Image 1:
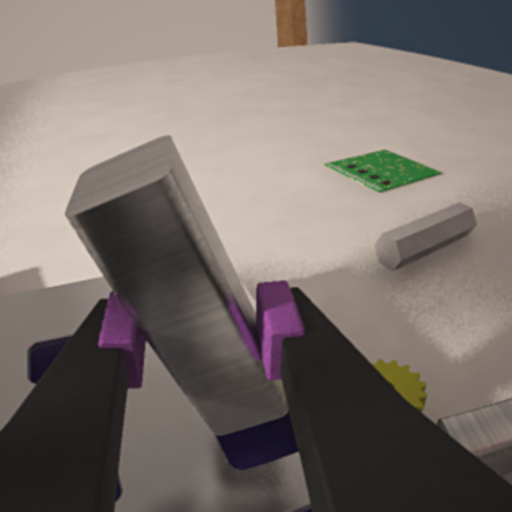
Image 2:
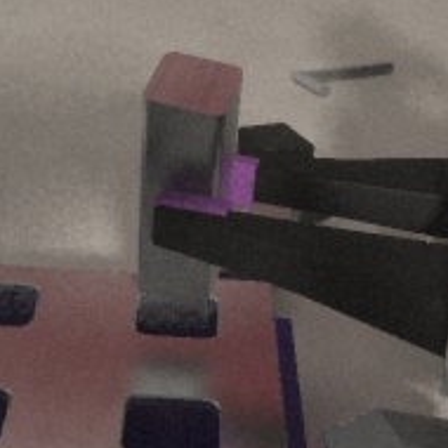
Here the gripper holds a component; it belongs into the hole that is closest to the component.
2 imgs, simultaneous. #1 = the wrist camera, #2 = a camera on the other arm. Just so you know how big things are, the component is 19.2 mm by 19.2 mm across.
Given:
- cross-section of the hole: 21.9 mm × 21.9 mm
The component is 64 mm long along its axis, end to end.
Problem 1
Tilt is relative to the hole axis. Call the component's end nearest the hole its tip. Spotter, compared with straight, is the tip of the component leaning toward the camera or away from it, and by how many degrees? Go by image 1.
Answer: Away from the camera, 6°
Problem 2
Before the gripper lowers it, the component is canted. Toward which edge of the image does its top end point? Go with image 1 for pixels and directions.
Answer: Left
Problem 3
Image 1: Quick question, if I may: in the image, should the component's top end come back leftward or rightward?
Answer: It should come back 18° rightward.
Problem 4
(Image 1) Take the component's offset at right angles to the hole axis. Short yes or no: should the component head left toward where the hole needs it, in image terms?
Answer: No
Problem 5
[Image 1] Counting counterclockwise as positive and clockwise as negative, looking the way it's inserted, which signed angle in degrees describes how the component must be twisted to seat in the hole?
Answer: 15°
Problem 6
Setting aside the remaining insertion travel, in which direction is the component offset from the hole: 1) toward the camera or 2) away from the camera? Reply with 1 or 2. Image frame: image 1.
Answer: 1
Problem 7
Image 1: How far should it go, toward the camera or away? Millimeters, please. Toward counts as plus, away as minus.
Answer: -0.9 mm
